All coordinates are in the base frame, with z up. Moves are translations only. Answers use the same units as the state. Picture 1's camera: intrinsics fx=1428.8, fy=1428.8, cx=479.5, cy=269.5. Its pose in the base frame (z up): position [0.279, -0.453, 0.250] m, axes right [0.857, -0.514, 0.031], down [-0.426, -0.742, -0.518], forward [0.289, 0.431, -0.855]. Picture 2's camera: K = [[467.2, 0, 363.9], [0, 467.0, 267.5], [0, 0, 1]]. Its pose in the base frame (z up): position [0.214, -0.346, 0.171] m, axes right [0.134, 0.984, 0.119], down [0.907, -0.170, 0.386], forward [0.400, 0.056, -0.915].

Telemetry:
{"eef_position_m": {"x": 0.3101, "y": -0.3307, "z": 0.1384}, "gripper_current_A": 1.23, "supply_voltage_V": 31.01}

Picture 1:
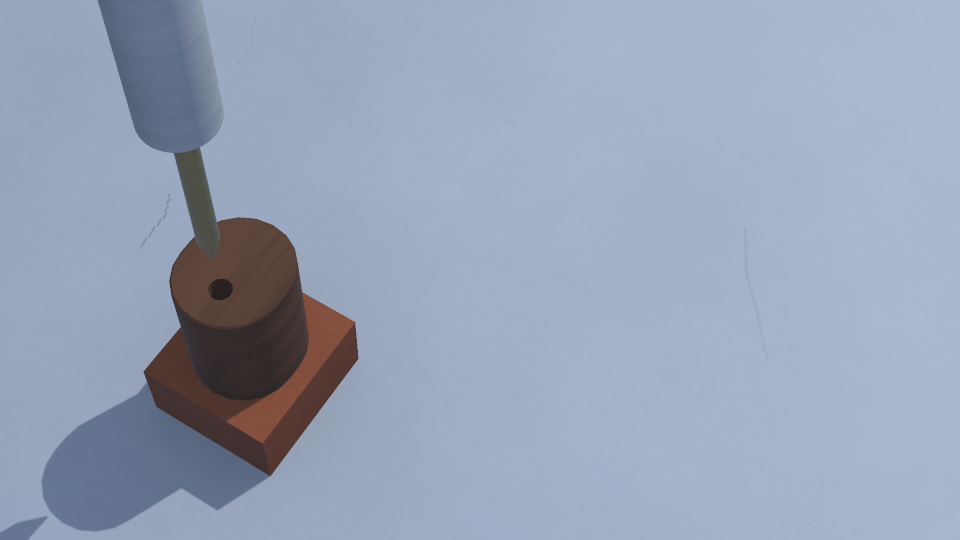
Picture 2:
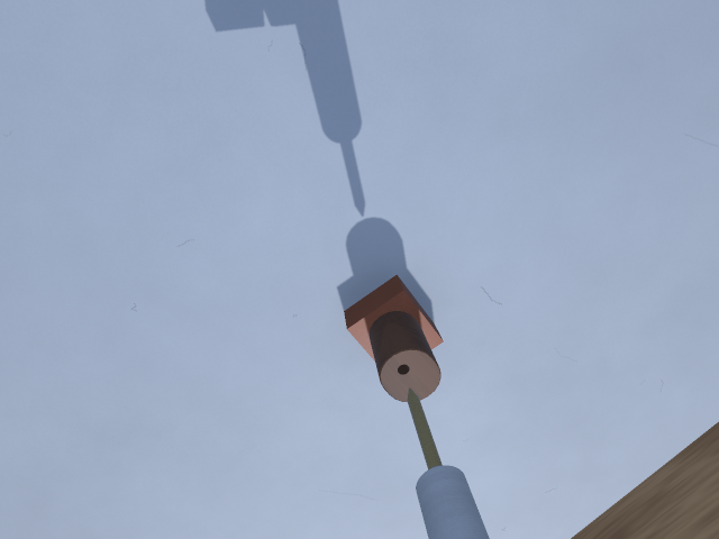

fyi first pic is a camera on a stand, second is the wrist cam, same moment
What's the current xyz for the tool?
{"x": 0.3101, "y": -0.3307, "z": 0.1384}

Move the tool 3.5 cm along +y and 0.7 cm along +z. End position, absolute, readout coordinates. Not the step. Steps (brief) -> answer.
Now at {"x": 0.3101, "y": -0.3307, "z": 0.1384}
Move by {"x": 0.0000, "y": 0.0350, "z": 0.0070}
x: 0.3101 + 0.0000 = 0.3101
y: -0.3307 + 0.0350 = -0.2957
z: 0.1384 + 0.0070 = 0.1454
=> {"x": 0.3101, "y": -0.2957, "z": 0.1454}

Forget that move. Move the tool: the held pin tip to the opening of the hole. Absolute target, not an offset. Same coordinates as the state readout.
{"x": 0.3101, "y": -0.3306, "z": 0.1282}
